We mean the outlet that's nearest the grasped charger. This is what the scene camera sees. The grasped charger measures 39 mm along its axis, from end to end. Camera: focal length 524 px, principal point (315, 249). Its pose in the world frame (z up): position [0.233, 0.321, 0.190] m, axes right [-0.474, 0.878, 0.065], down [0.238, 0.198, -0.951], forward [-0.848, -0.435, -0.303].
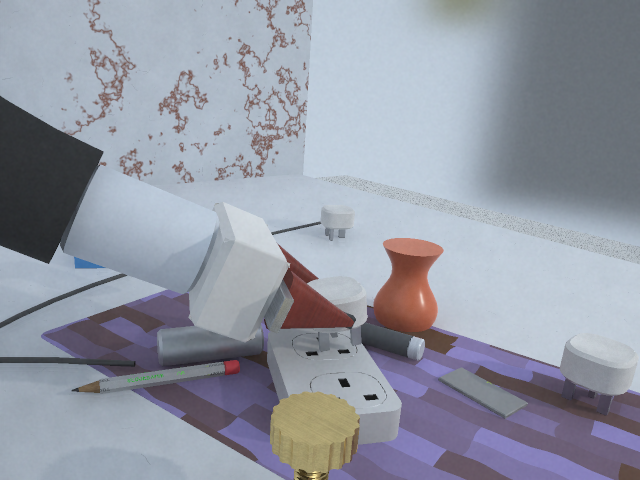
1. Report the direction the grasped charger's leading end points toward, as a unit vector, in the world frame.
[-0.09, 0.10, -0.99]

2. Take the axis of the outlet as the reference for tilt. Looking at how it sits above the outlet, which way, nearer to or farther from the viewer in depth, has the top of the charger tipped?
Toward the viewer

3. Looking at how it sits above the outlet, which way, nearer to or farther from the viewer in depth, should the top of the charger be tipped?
Away from the viewer

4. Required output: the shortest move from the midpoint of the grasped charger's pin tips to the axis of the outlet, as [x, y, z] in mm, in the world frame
[5.8, -6.1, 0.0]

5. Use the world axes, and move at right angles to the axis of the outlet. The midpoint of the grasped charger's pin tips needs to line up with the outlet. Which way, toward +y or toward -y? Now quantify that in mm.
-y, 6.1 mm

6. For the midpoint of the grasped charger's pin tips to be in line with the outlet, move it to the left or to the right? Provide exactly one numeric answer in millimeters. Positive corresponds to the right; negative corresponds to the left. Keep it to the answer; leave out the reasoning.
-8.0

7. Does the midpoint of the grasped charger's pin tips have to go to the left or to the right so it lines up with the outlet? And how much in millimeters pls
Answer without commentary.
Left, 8.0 mm

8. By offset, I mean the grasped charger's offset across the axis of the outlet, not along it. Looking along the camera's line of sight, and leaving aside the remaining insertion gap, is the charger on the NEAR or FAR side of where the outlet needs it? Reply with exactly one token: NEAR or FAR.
FAR

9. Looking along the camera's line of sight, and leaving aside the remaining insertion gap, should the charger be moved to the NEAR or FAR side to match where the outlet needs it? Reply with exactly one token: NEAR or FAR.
NEAR
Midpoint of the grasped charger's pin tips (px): (336, 340)
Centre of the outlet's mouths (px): (324, 345)
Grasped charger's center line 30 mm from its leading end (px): (334, 300)
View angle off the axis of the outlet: 62°
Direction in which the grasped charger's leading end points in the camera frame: [0.07, 0.94, 0.34]
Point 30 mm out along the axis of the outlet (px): (327, 305)
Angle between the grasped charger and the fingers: 59°
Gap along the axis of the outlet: 3.4 mm
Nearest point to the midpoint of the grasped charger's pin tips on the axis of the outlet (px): (324, 341)
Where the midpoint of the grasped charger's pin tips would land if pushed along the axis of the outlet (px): (336, 344)
